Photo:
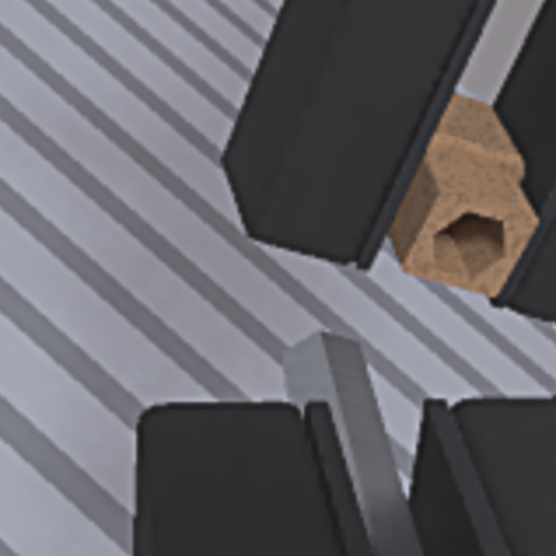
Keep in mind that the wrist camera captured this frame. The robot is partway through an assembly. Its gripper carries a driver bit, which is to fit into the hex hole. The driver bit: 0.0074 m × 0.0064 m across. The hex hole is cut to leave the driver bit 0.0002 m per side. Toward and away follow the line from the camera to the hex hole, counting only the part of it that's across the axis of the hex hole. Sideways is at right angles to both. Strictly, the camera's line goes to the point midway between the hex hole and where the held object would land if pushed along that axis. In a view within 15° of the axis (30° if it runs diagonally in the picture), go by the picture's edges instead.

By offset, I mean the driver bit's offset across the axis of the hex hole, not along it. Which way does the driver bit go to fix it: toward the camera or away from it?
Away from the camera, 10.2 mm.
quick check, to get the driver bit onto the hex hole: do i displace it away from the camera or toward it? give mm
away from the camera, 10.2 mm
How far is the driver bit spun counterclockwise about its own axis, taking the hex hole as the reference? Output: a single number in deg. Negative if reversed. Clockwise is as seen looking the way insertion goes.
-3
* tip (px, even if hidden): [321, 362]
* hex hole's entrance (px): [469, 245]
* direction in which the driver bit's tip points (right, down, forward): [0.02, -0.60, 0.80]
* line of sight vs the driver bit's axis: 37 deg
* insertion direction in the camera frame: [0.01, -0.58, 0.81]
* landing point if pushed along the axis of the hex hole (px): [281, 223]
